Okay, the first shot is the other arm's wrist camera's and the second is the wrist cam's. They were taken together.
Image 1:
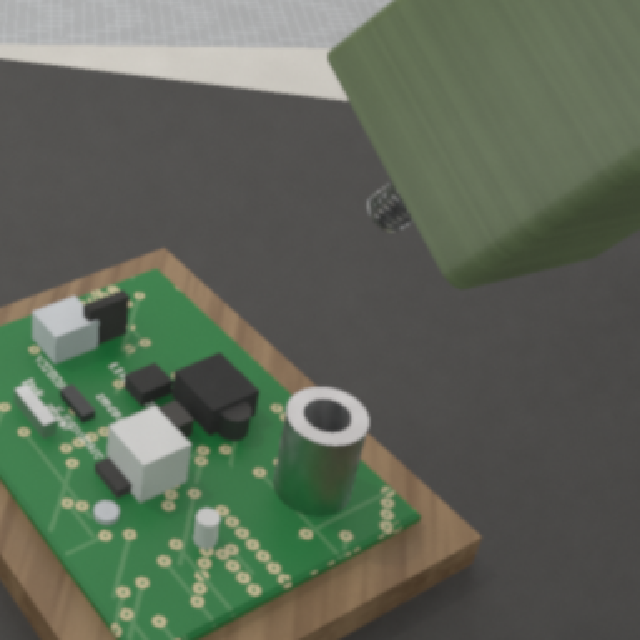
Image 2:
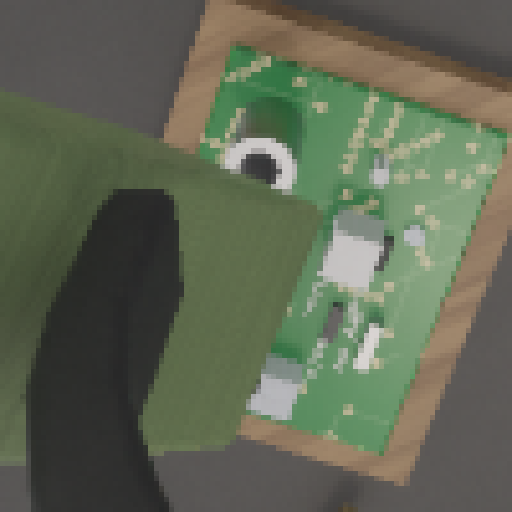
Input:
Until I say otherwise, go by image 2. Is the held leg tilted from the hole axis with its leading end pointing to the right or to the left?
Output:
right
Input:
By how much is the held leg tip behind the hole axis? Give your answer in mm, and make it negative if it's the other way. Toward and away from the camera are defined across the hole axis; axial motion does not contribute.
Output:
1.3
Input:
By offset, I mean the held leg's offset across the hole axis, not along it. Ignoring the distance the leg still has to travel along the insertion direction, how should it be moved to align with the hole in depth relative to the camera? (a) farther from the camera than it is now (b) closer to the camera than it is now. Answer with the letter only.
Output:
b
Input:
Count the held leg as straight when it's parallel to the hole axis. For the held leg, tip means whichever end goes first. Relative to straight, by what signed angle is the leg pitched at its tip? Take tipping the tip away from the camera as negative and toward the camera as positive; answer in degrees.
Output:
-31.7°
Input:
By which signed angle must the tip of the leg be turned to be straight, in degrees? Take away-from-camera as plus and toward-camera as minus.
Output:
-31.7°
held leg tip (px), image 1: (383, 214)
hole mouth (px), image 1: (327, 415)
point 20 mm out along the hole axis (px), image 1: (350, 311)
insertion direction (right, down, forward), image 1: [-0.01, 0.79, 0.62]
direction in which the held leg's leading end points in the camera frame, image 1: [-0.48, 0.46, 0.74]
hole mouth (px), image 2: (259, 170)
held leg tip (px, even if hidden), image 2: (196, 285)
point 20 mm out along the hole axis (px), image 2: (240, 233)
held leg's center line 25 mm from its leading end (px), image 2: (146, 278)
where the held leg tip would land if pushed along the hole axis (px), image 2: (234, 170)
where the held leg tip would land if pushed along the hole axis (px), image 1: (340, 400)
